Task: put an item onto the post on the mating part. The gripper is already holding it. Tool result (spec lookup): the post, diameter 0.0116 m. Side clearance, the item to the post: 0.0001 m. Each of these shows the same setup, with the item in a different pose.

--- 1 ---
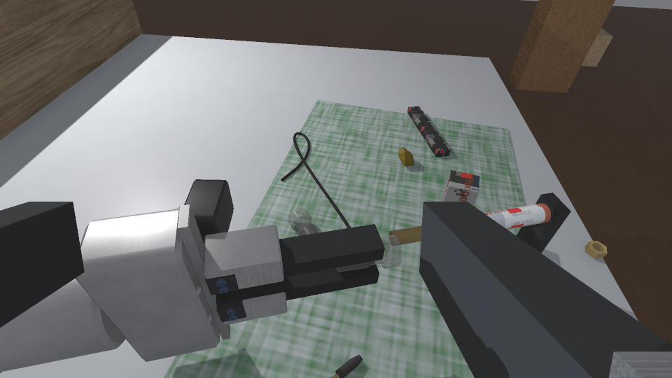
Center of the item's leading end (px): (396, 250)

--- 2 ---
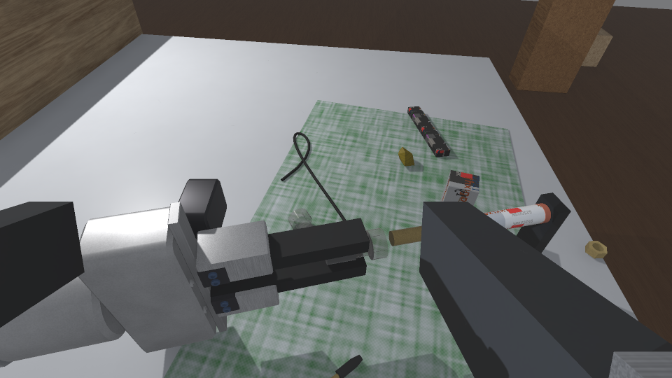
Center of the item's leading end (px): (383, 242)

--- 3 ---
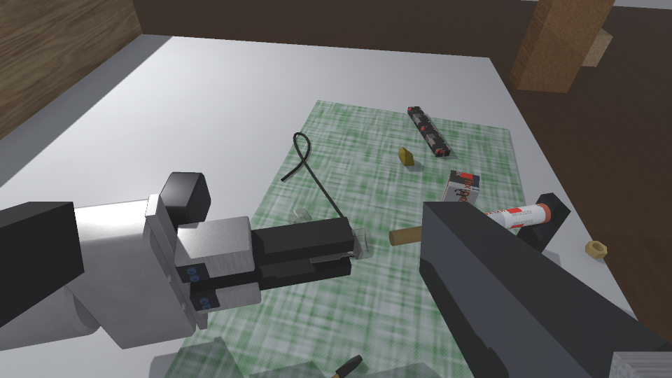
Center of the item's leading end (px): (368, 242)

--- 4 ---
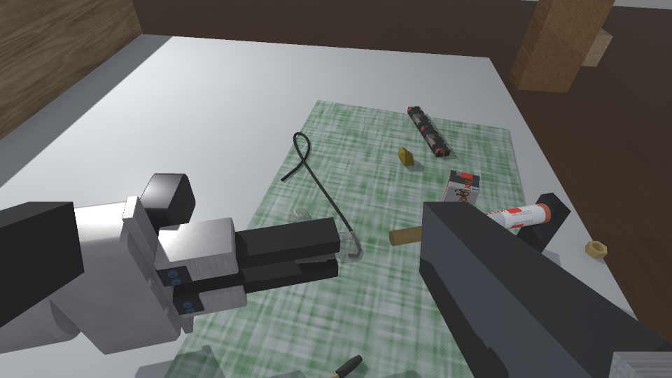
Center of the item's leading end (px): (355, 246)

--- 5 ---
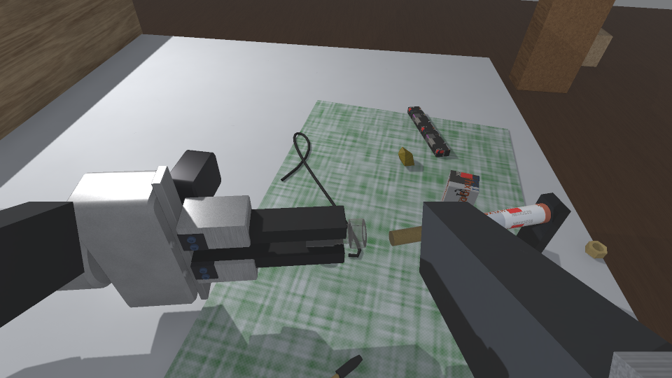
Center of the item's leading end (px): (364, 233)

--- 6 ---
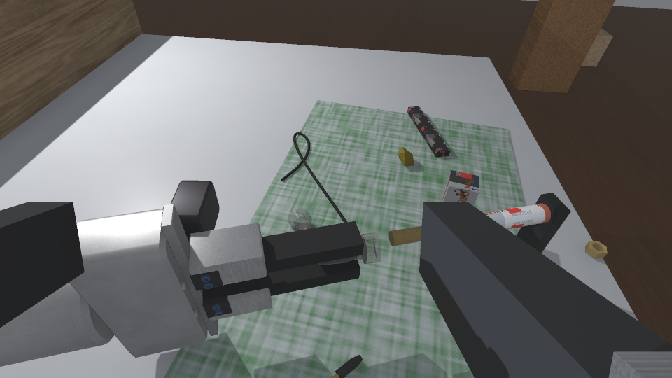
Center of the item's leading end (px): (377, 247)
